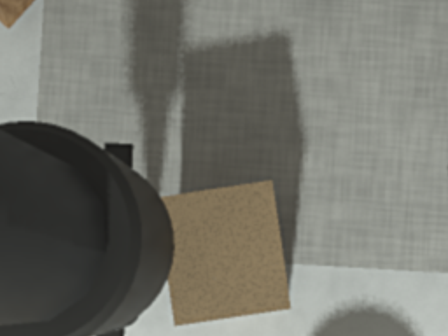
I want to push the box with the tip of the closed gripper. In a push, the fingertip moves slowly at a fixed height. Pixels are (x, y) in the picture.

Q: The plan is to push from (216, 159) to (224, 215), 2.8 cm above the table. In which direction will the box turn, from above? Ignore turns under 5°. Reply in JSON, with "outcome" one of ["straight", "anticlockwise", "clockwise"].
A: {"outcome": "straight"}
